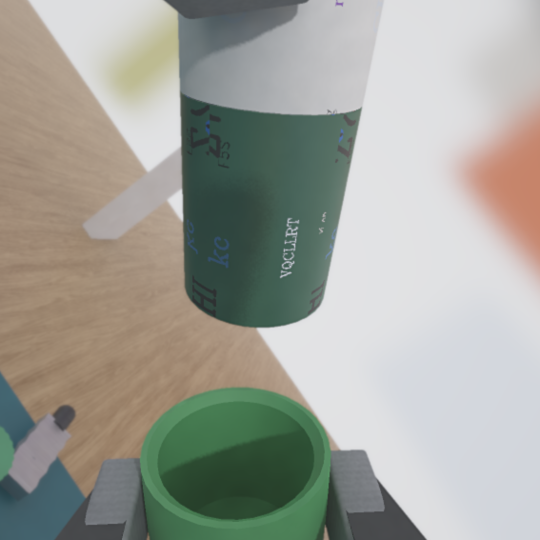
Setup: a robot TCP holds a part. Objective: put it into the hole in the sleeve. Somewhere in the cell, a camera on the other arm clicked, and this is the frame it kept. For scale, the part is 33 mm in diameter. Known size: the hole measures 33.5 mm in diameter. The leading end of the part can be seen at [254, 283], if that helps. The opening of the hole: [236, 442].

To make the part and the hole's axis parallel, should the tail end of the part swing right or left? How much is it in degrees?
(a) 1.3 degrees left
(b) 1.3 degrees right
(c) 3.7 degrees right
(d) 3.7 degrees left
d
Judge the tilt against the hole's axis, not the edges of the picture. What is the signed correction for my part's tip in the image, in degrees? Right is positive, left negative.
3.7°
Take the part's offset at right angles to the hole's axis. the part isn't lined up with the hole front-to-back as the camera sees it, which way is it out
back, away from the camera
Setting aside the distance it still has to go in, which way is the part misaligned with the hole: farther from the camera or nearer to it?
Farther
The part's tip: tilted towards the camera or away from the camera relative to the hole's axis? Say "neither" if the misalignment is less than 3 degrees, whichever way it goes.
away
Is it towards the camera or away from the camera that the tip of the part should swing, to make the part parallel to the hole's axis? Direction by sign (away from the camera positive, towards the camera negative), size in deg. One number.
-12.8
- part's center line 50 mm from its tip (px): [275, 43]
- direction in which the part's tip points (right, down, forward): [-0.07, 0.84, 0.54]
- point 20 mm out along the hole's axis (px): [235, 362]
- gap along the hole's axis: 28.7 mm
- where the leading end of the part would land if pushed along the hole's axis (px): [254, 386]
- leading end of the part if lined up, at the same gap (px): [234, 323]
